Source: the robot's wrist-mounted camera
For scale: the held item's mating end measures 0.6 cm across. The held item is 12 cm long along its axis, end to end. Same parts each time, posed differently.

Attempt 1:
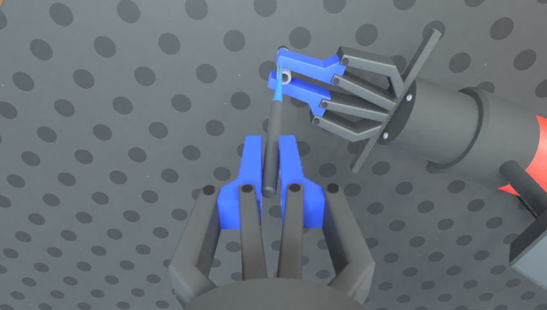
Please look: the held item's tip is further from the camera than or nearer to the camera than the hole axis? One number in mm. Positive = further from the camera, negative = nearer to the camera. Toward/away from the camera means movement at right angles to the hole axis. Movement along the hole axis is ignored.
-10
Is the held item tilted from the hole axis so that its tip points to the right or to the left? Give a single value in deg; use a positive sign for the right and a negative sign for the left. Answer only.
3
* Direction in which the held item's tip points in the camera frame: [0.07, -0.66, 0.75]

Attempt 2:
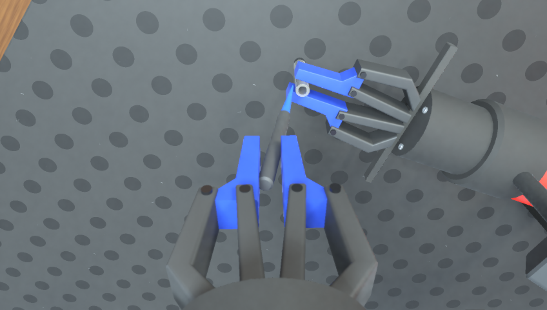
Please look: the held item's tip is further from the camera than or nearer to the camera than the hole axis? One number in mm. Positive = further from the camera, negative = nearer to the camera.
-5
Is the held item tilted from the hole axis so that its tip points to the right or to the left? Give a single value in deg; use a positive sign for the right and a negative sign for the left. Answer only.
7
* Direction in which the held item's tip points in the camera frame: [0.15, -0.52, 0.84]

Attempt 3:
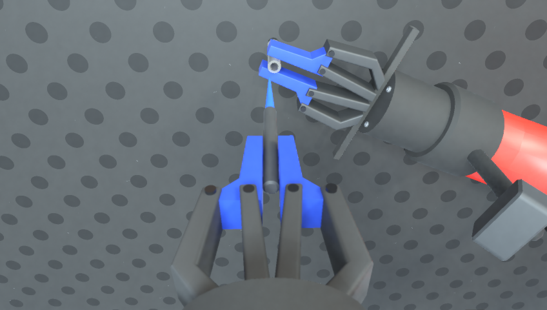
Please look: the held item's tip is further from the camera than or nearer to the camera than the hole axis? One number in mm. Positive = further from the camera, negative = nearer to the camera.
-1
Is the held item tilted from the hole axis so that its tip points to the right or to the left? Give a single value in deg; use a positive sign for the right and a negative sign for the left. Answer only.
0
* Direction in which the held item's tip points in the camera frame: [-0.01, -0.57, 0.82]

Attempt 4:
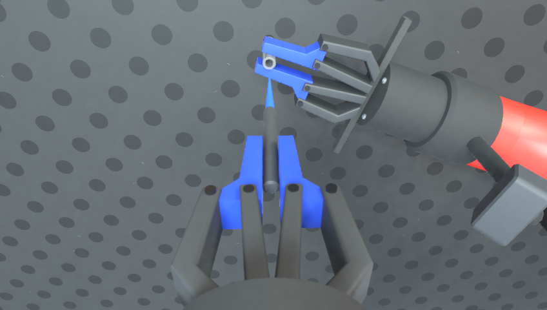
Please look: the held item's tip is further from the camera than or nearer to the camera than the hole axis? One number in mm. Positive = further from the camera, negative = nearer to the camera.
0
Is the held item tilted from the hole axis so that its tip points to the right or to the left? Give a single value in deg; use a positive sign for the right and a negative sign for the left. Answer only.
0
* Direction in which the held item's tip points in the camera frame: [-0.01, -0.57, 0.82]

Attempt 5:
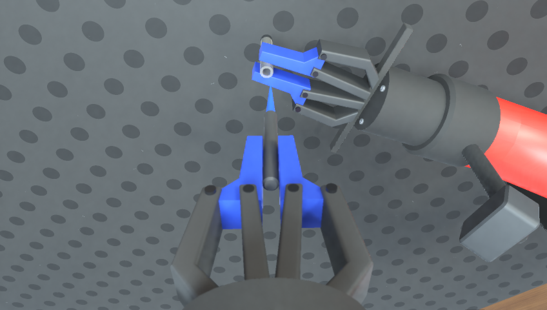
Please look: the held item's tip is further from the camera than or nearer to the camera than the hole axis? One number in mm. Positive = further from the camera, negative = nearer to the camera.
-1
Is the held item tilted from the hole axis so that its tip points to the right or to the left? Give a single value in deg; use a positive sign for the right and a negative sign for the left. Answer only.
0
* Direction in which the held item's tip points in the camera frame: [-0.01, -0.52, 0.85]

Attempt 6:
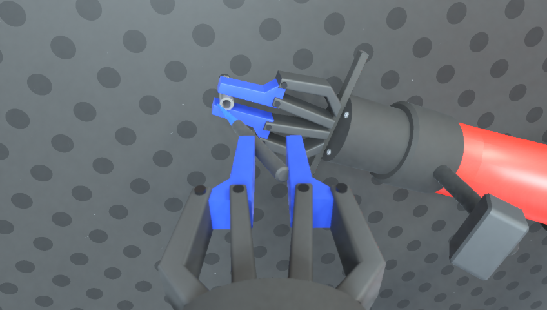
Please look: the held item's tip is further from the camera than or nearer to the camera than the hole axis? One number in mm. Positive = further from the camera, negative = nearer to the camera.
-2
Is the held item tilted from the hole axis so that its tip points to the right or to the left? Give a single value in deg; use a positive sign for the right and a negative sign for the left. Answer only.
-14
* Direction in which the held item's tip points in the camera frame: [-0.37, -0.37, 0.85]

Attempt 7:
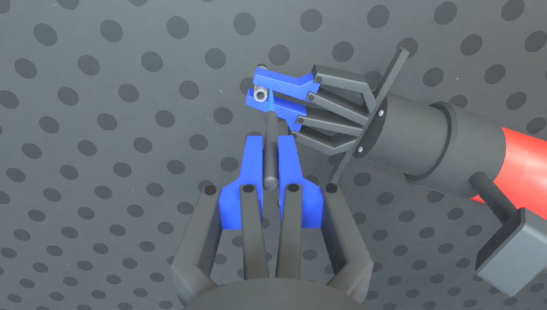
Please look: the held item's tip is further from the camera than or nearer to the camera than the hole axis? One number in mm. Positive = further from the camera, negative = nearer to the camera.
-9
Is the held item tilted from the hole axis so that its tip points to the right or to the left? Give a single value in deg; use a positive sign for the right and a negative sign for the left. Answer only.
1
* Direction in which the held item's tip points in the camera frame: [0.00, -0.52, 0.86]

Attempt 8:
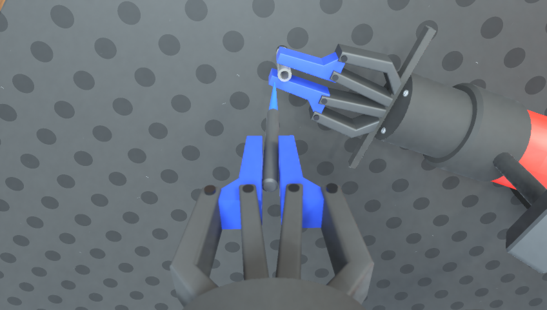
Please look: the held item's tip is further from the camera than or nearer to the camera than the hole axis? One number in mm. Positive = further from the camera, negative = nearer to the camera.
2
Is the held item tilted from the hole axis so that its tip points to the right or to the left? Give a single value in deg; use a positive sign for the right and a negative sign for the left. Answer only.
2
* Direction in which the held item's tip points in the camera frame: [0.02, -0.54, 0.84]
